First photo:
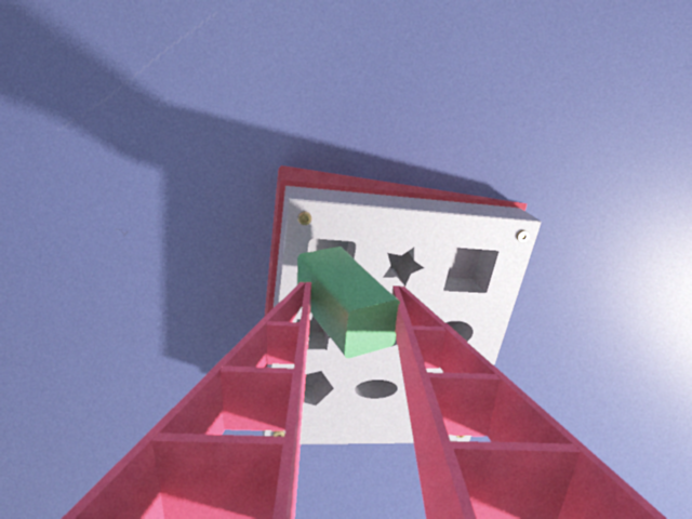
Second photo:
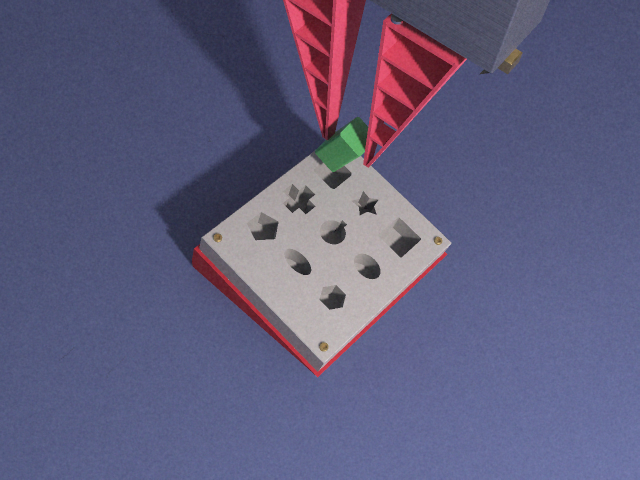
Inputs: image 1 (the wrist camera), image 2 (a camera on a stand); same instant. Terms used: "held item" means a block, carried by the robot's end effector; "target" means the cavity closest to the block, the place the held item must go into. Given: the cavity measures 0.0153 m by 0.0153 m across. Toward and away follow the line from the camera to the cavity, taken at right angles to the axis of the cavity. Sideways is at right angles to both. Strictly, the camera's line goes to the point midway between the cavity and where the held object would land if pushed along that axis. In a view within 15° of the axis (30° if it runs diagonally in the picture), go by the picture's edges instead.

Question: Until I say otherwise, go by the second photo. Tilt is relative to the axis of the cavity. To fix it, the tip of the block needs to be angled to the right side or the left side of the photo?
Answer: It needs to be angled to the right side.
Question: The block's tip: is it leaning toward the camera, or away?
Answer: away
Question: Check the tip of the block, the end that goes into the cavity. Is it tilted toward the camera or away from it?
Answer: Away from it
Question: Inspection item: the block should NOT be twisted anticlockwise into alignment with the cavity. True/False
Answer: True
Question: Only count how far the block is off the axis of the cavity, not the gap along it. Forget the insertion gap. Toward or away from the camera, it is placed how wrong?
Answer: Too far away from the camera
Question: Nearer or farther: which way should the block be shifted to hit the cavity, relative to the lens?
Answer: Nearer
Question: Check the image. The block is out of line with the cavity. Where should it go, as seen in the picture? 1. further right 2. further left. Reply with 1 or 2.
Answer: 1
